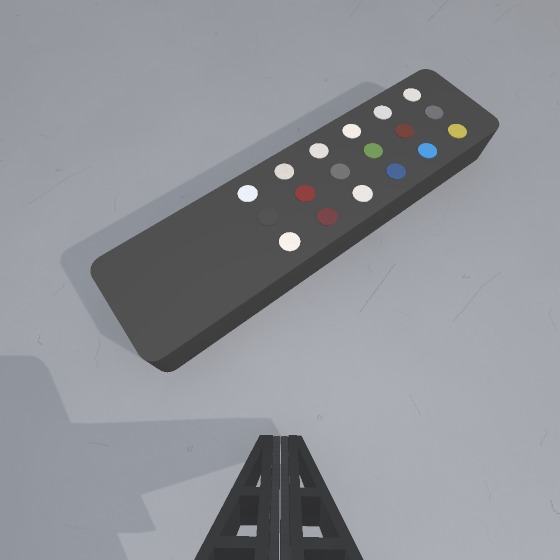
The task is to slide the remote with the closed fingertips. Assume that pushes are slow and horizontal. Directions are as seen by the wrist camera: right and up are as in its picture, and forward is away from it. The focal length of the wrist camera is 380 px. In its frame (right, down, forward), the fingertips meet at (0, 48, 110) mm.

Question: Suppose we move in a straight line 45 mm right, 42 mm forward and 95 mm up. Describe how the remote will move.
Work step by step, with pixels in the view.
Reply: The push goes from (280, 445) to (393, 162).
In the view, it goes mostly up.
The center of mass is at (312, 202). Projected to the push's height, it's at (311, 206).
The push's line passes right of the center of mass.
Pushing up, right of the center of mass, turns it counterclockwise.
Answer: It slides, and turns counterclockwise by about 15° (seen from above).
